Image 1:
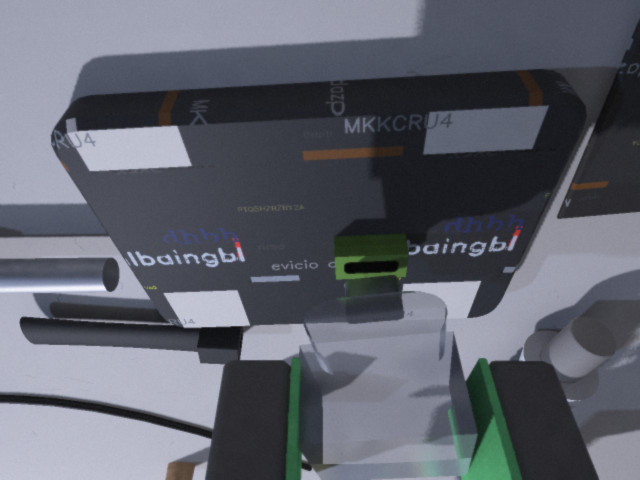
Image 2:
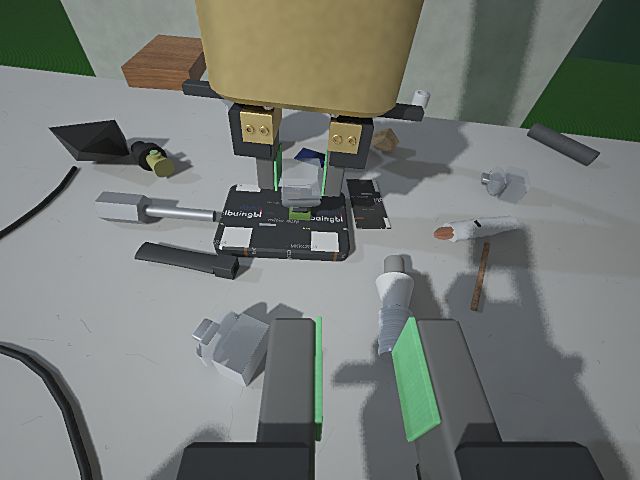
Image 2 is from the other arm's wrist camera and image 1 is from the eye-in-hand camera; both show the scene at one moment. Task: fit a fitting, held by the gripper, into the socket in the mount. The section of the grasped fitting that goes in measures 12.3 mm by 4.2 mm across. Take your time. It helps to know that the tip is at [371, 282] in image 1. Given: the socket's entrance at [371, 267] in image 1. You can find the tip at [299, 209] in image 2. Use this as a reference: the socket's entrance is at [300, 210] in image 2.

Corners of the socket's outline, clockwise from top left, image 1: [343, 262], [399, 260], [397, 272], [344, 274]
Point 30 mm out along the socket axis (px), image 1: [384, 397]
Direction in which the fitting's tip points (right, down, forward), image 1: [0.00, -0.74, 0.67]
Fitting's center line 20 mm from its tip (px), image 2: [300, 188]
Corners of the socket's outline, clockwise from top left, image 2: [292, 208], [308, 209], [307, 213], [291, 212]
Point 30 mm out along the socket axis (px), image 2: [301, 179]
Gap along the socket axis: 2.8 mm
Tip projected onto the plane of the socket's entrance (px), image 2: [299, 212]
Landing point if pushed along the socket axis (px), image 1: [370, 272]
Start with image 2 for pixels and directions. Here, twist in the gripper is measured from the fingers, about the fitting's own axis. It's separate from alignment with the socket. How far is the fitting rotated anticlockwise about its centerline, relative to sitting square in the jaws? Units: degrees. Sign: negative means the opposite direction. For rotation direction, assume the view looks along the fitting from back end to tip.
11.2
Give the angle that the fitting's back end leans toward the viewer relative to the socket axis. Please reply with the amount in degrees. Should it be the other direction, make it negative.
-1.2
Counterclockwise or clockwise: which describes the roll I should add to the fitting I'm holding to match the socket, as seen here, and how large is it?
Clockwise, 7.2°.
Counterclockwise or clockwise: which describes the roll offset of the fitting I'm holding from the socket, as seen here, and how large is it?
Counterclockwise, 7.2°.
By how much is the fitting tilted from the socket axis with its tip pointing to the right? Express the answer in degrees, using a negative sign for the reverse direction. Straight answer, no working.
0.3
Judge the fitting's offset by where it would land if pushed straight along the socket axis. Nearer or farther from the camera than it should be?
nearer
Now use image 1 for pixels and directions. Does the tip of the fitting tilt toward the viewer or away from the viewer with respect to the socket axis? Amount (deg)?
1.2° away
